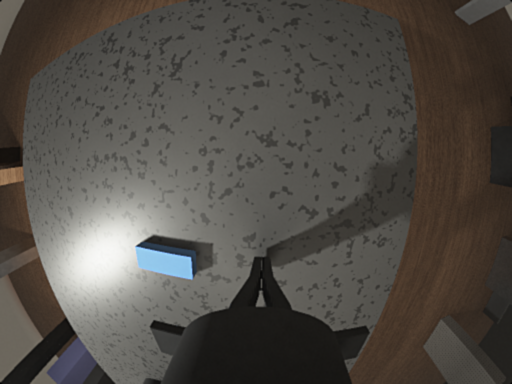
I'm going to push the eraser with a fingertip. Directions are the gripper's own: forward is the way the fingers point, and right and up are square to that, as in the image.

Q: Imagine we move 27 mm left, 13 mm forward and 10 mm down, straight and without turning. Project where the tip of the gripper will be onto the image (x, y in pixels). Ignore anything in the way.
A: (231, 267)

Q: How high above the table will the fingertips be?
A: -7 mm

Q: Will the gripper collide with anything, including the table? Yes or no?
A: Yes
